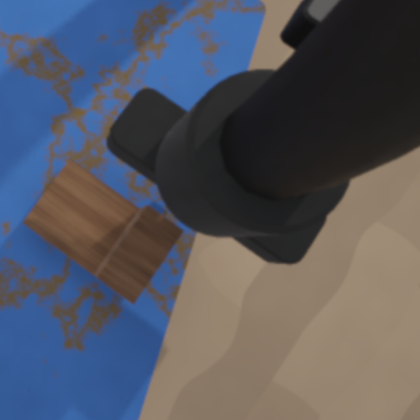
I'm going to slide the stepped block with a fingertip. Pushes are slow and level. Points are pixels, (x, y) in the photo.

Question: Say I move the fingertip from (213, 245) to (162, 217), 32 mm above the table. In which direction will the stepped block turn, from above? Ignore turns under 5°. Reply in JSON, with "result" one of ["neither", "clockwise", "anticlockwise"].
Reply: {"result": "anticlockwise"}
